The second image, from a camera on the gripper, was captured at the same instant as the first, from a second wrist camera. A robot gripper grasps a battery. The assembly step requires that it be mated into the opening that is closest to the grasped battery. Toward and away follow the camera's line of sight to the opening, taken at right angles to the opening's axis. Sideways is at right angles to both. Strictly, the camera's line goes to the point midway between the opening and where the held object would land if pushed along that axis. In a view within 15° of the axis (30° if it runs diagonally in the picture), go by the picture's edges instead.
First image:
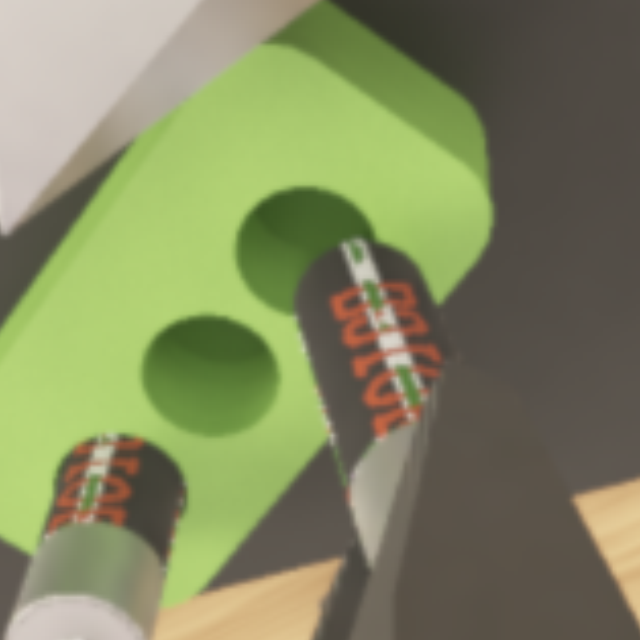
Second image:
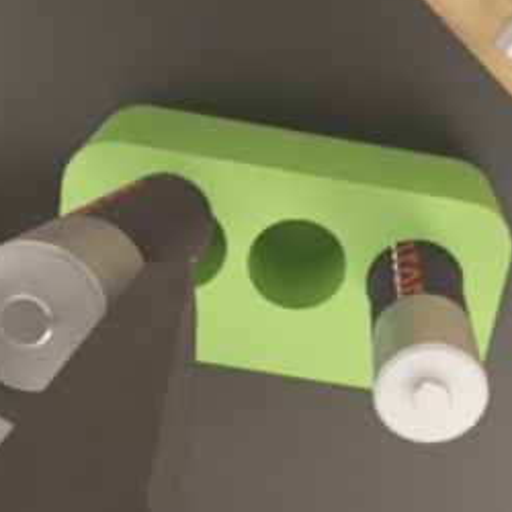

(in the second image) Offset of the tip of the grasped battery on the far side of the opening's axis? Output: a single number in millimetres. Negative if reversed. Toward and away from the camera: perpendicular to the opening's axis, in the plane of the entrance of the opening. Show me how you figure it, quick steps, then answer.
The second image: tip at (165, 220), opening at (177, 245)
The first image: tip at (360, 300), opening at (307, 253)
Let g be the gap along the axis, d the offset away from the second image's camera, and s the offset to the right in the second image
s ≈ -3.0 mm
In the second image it looks -2.6 mm out along the axis: 0.43 g + 0.9 d + 0.02 s = -2.6
In the first image it looks 4.1 mm out along the axis: 0.41 g - 0.64 d + 0.65 s = 4.1
Solving: g = 5.9 mm, d = -5.7 mm
=> -5.7
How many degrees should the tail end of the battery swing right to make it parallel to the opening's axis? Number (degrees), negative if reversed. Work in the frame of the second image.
8
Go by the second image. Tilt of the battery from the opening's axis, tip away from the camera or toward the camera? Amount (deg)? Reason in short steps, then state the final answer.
Tip at (165, 220)
50 mm back along its center line: (30, 317)
If it were straight, that would be at (66, 415)
The difference has a component of 69.6 px toward the camera
At about 9.19 px/mm, that's 69.6 / 9.19 = 7.6 mm
Its tail end leans asin(7.6 / 50) = 9° that way, so its tip points away from the camera
=> 9° away
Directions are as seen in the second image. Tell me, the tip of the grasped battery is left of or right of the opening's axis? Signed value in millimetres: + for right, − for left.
-3.0
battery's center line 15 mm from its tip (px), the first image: (386, 370)
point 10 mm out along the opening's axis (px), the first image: (301, 293)
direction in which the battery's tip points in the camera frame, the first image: [-0.20, -0.53, 0.83]
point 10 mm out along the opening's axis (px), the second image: (164, 272)
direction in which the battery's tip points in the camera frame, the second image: [0.05, -0.16, 0.99]
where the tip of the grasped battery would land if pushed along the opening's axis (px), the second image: (173, 206)
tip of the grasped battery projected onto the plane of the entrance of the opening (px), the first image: (361, 276)
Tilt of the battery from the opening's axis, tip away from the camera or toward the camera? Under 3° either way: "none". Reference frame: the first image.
none
